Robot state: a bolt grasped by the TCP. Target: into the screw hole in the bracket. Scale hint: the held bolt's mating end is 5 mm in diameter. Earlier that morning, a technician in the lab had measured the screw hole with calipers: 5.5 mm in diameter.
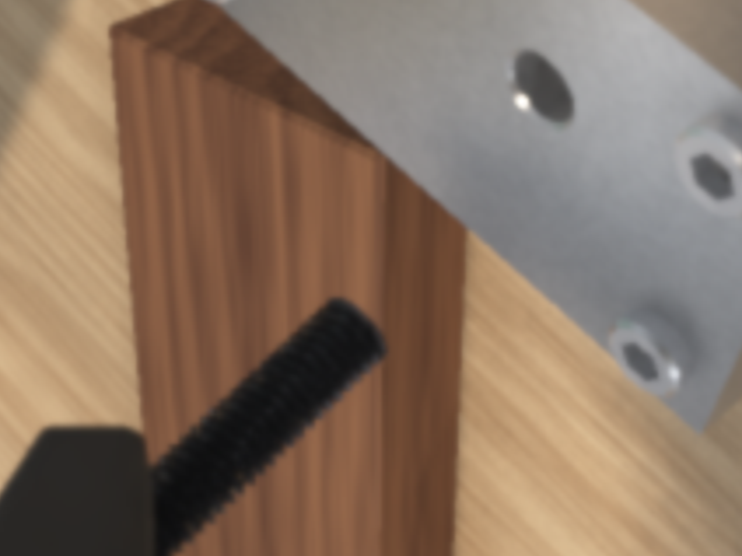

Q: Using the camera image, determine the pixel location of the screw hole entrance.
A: [539, 89]

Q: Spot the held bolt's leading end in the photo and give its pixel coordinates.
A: [359, 326]

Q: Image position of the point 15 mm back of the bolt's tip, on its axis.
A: [175, 499]

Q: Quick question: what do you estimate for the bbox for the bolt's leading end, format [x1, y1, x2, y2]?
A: [330, 294, 389, 356]

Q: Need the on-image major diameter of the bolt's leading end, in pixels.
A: 81 px

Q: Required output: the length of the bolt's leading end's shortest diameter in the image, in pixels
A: 28 px

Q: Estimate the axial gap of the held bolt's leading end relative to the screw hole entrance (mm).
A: 21 mm

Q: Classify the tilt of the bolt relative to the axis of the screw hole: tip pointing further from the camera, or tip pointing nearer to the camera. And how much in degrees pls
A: nearer, 2.6°

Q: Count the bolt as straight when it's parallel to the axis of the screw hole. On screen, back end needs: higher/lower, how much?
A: Higher, 5.7°

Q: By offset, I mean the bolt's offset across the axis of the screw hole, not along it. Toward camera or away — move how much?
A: 2 mm away from the camera.

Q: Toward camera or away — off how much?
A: 2 mm toward the camera.
